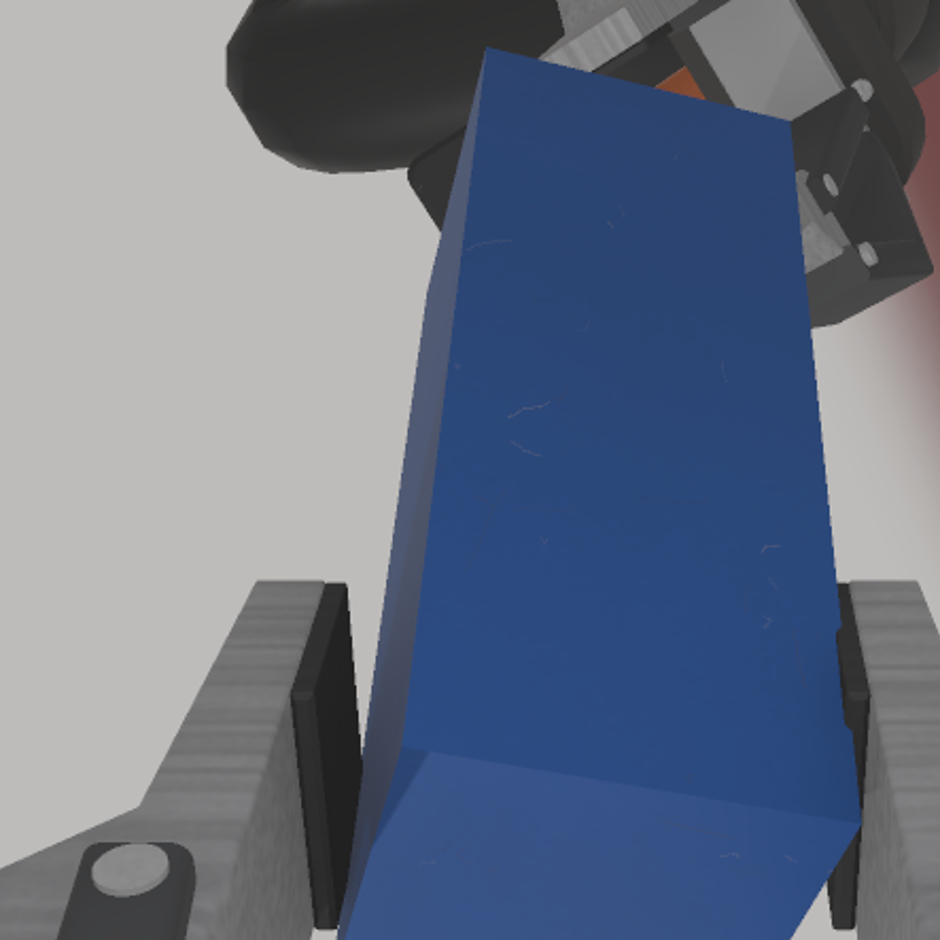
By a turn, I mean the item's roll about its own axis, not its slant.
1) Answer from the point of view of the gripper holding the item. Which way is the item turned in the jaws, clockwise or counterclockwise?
Clockwise
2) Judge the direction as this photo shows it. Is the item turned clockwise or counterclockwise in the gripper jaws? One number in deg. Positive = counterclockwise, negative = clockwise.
-16
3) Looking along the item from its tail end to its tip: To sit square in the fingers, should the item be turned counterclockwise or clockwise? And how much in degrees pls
Counterclockwise, 16°
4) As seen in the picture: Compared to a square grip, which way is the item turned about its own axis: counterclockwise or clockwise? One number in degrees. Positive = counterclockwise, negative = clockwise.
-16
